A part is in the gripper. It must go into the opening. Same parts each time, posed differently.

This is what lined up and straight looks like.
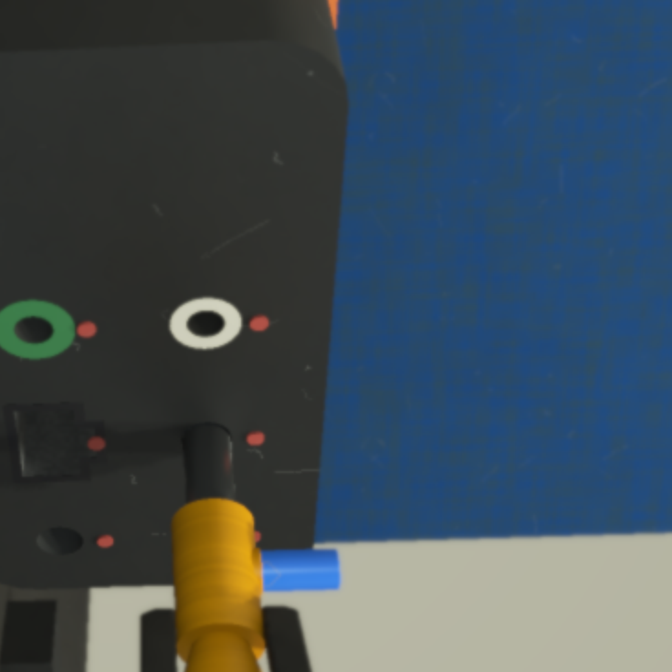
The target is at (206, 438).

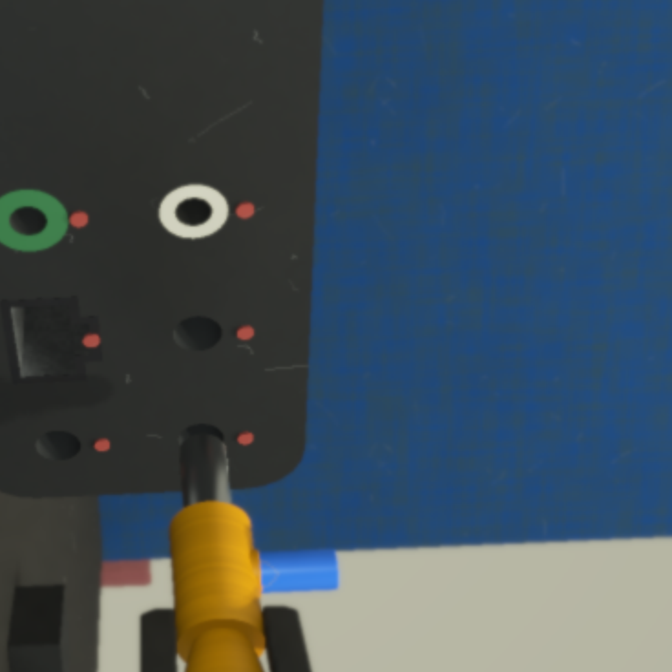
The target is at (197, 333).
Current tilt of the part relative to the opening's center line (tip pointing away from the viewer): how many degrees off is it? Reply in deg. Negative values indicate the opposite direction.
3
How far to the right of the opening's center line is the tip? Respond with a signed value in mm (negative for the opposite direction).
-0.5
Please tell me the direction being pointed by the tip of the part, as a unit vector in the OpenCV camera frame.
[-0.01, -0.62, 0.78]

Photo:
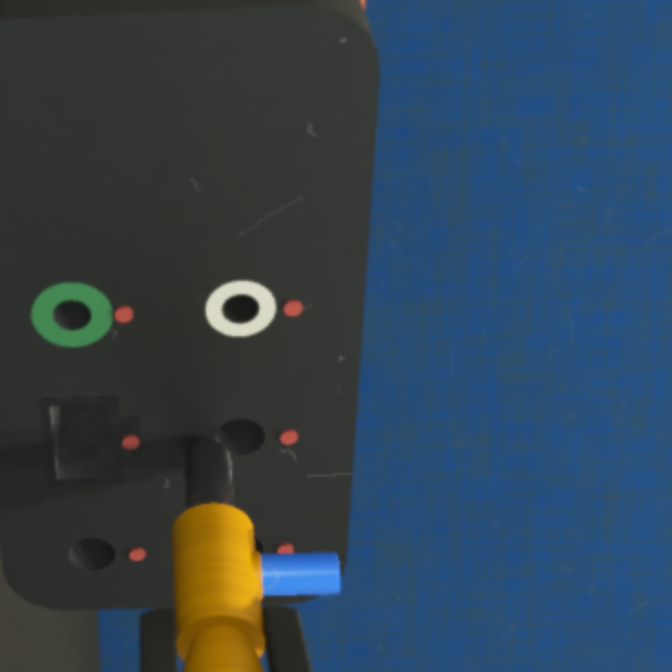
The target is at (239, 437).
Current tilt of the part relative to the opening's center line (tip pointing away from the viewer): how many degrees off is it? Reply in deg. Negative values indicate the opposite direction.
0
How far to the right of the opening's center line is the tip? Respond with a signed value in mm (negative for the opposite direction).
-4.2
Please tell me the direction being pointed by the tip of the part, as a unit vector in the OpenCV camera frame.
[0.01, -0.58, 0.81]

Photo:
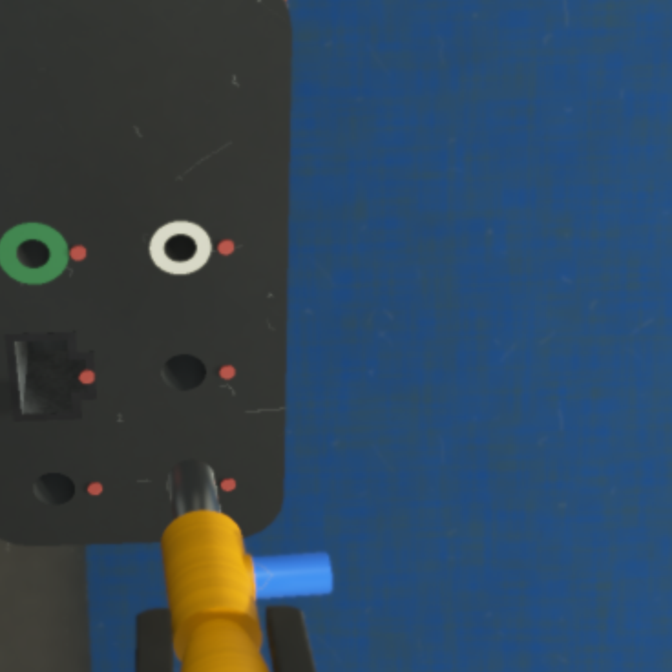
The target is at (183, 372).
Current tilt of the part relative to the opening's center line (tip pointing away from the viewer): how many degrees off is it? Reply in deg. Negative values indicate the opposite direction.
2
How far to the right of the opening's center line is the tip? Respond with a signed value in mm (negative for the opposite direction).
0.0
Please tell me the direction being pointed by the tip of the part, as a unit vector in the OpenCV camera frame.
[-0.04, -0.47, 0.88]

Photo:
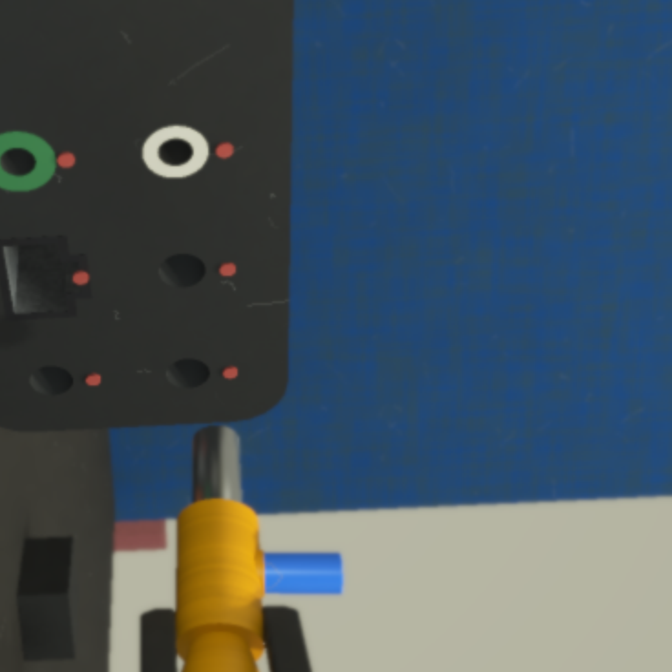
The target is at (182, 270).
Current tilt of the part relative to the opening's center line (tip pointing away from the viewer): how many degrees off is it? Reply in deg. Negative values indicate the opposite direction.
0
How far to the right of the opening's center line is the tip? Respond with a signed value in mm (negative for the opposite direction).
2.7
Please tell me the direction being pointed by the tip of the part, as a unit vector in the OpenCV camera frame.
[0.05, -0.68, 0.73]

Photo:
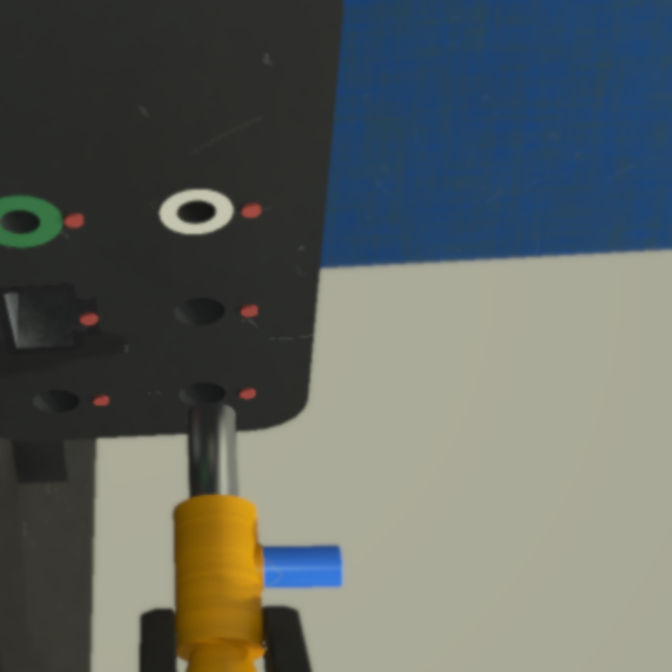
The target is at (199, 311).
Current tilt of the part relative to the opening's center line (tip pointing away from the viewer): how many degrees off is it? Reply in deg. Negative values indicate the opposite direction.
-1
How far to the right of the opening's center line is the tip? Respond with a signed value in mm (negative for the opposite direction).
0.5
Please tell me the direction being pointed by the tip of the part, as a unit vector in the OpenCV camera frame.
[0.01, -0.83, 0.56]

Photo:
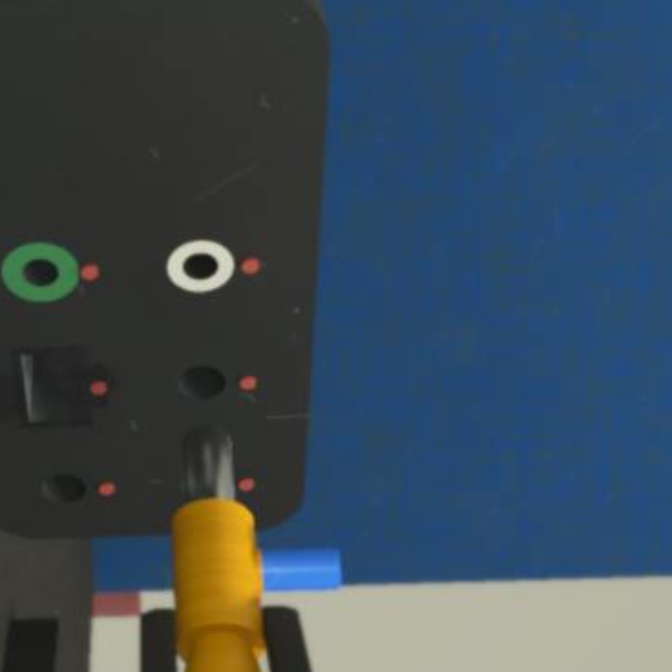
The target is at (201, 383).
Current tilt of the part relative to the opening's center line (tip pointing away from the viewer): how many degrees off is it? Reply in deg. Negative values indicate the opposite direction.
-2
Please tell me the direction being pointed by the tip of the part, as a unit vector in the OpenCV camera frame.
[0.01, -0.68, 0.73]
